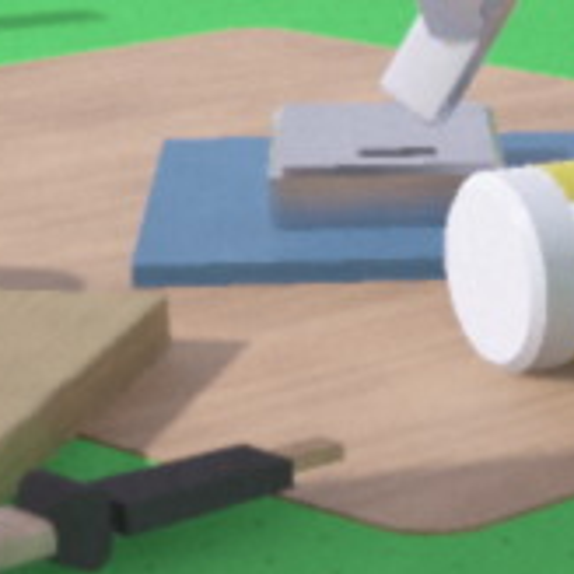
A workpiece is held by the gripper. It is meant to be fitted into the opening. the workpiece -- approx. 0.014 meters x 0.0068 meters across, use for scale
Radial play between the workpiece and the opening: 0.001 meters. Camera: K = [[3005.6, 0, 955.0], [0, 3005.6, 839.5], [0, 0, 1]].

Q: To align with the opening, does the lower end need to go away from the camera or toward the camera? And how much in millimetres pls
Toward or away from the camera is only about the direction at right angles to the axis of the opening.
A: Hard to tell from this view: somewhere between 11.0 mm toward and 4.0 mm away. I'd look again from closer, or from another side.
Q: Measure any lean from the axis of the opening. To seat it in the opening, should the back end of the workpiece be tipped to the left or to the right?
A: left
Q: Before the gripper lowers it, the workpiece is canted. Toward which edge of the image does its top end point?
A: Right
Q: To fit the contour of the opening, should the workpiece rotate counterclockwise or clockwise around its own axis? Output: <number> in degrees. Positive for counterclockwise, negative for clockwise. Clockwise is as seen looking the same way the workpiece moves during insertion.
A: 29
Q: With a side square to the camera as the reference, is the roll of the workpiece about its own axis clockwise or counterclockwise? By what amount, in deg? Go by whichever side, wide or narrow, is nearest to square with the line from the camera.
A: 20° clockwise
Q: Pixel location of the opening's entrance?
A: (397, 152)
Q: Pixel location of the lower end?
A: (411, 106)
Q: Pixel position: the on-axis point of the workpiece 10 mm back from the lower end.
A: (436, 64)
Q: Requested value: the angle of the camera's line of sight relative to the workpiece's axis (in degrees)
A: 73
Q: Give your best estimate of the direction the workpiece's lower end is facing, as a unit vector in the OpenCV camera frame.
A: [-0.56, 0.73, 0.39]
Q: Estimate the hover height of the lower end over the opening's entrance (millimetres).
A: 8.9
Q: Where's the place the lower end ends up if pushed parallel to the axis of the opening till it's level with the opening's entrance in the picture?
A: (413, 151)
